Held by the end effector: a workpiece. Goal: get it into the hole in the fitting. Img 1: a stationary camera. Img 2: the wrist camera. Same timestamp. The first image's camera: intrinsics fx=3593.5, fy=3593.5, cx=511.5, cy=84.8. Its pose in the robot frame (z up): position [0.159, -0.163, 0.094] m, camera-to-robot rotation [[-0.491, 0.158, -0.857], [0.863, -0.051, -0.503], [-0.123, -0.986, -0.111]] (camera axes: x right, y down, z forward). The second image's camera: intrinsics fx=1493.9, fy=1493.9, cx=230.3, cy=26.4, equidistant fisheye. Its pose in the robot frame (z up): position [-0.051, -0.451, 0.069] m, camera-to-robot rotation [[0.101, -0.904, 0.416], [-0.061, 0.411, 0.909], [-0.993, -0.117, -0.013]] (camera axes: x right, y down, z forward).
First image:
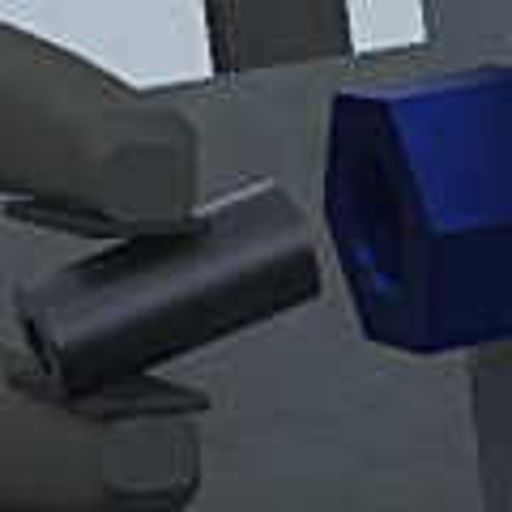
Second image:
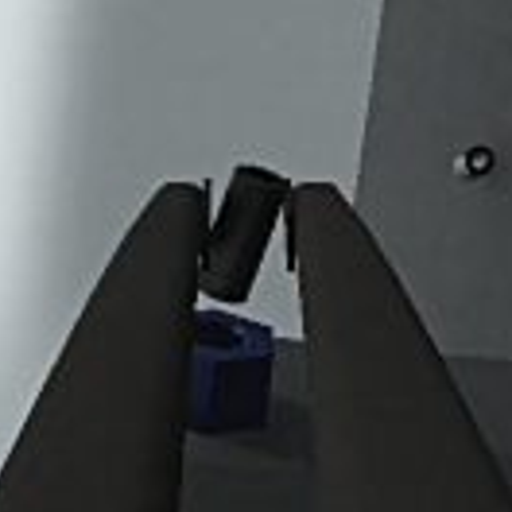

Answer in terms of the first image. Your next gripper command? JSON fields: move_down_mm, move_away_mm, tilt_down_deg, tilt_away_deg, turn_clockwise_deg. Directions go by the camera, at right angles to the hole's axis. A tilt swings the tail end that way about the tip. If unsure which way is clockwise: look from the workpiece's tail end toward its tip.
{"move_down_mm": -0.1, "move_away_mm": 1.0, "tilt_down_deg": -12, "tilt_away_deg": -4, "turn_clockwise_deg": 0}

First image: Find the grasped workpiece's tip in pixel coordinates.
[292, 240]

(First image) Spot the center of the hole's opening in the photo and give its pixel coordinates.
[376, 222]

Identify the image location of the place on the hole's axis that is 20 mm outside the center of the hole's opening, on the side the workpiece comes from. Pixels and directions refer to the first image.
[38, 285]

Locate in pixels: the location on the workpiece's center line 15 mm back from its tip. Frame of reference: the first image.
[46, 342]

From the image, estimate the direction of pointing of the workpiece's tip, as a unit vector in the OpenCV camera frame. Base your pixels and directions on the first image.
[0.87, -0.36, 0.34]

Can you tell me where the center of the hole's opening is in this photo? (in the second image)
[215, 334]

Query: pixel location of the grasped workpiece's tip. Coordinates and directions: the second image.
[220, 289]

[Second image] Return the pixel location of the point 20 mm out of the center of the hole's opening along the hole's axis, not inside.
[234, 179]

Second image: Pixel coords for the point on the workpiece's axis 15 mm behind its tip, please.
[260, 180]

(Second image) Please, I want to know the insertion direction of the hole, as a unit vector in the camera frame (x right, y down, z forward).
[-0.12, 0.97, 0.20]

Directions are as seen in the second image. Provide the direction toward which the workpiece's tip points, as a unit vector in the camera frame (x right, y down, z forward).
[-0.32, 0.92, 0.22]

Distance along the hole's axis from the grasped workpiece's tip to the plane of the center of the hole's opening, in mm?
5.5 mm

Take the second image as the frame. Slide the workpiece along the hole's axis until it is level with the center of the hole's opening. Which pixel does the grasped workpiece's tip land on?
[214, 330]

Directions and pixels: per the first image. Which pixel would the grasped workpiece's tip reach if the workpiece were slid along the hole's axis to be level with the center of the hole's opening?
[382, 223]

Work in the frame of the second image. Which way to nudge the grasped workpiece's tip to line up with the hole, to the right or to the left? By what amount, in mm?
Right, 0.1 mm

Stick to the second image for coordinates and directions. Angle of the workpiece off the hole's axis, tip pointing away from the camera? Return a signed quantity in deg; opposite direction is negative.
+2
